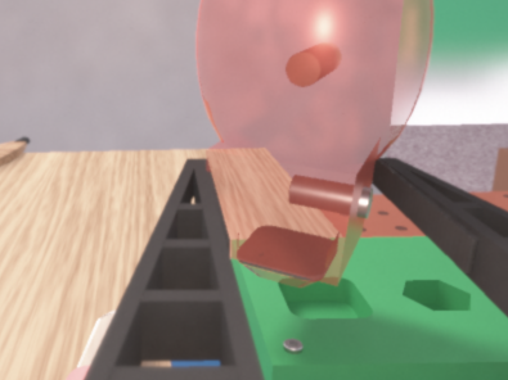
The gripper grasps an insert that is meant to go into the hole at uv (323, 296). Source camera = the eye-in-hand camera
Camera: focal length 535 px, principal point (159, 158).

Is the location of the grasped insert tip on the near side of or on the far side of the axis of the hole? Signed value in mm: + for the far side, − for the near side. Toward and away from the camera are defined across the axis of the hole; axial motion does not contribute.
-10
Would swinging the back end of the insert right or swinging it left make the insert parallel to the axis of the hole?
Left
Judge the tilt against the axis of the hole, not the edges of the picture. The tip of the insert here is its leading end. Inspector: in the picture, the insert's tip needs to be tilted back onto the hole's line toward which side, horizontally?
Right
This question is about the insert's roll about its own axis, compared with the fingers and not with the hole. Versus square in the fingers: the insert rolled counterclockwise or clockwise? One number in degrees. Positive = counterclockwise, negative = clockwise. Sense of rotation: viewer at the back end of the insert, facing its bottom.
-30
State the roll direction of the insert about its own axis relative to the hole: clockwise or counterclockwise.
Clockwise
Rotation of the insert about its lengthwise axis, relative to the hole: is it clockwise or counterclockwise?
Clockwise
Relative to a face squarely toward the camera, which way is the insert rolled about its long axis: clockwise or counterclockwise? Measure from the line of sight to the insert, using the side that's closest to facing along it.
Clockwise
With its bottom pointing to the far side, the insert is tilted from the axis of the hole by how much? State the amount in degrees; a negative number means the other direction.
3
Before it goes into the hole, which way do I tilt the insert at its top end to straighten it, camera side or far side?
Far side
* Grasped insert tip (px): (286, 270)
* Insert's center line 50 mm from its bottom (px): (304, 54)
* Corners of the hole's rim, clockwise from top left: (275, 277), (348, 276), (378, 317), (293, 319)
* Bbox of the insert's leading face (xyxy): [252, 252, 318, 289]
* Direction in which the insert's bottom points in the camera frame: [0.00, 0.95, 0.32]
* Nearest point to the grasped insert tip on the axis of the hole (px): (326, 255)
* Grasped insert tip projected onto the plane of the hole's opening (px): (283, 312)
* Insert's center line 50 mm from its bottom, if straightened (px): (297, 53)
